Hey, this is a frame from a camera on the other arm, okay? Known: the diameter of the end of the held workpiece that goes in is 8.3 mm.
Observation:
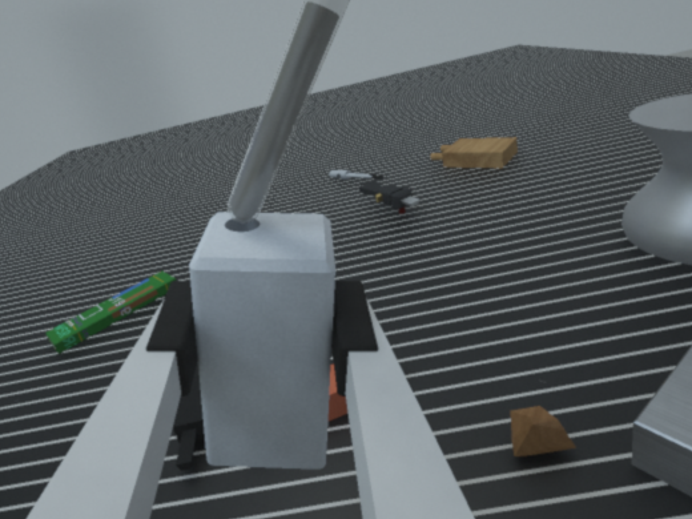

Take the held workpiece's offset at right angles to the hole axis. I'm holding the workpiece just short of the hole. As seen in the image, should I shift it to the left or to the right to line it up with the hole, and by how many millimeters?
To the right, 0.7 mm
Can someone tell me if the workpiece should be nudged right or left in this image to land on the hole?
It should be nudged right.
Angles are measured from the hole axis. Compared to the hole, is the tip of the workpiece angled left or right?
Left.
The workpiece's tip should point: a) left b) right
b
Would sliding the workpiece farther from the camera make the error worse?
Yes
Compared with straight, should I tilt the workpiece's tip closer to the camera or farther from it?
Closer to the camera.
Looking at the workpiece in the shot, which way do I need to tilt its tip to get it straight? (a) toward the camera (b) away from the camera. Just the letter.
a
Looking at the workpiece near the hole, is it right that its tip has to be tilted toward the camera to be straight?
Yes
